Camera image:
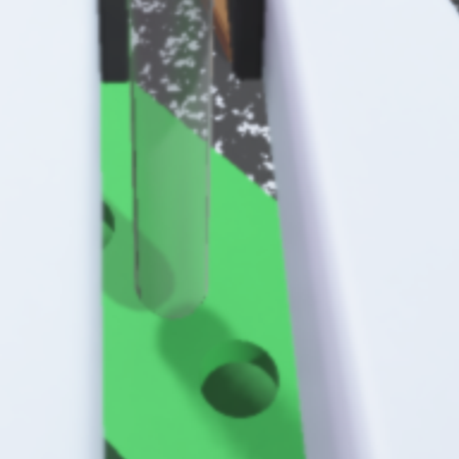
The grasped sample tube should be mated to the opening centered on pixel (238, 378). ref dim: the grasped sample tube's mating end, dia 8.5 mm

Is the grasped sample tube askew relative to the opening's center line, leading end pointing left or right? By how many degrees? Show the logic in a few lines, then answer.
Leading end at (171, 287)
30 mm back along its center line: (170, 117)
If it were straight, that would be at (162, 118)
The difference has a component of 8.7 px right
At about 9.52 px/mm, that's 8.7 / 9.52 = 0.9 mm
Its rear end leans asin(0.9 / 30) = 2° that way, so its leading end points left
So: left, 2 degrees
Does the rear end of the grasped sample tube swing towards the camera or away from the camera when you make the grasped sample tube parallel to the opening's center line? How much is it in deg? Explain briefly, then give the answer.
If it were straight, the grasped sample tube would be seen about 33° from end-on
It's seen about 33° from end-on
Its rear end leans 33 - 33 = 0°
So: 0 degrees
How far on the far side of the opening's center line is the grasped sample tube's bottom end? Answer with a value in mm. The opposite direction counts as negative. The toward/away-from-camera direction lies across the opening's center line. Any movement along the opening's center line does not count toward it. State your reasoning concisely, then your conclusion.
Leading end at (171, 287), opening at (238, 378)
Gap along the axis ≈ 4.7 mm
Pushed straight in, it lands at (172, 311)
Its miss has a component of 67.5 px away from the camera
Scale that way ≈ 8.24 px/mm
Offset = 67.5 / 8.24 = 8.2 mm
So: 8.2
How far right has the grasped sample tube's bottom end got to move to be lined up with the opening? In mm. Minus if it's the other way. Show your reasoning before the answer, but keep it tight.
Leading end at (171, 287), opening at (238, 378)
Gap along the axis ≈ 4.7 mm
Pushed straight in, it lands at (172, 311)
Its miss has a component of 63.3 px left
Scale that way ≈ 8.71 px/mm
Offset = 63.3 / 8.71 = 7.3 mm
So: 7.3
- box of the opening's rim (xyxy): [198, 340, 279, 418]
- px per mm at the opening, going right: 8.9
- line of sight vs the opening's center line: 30 degrees
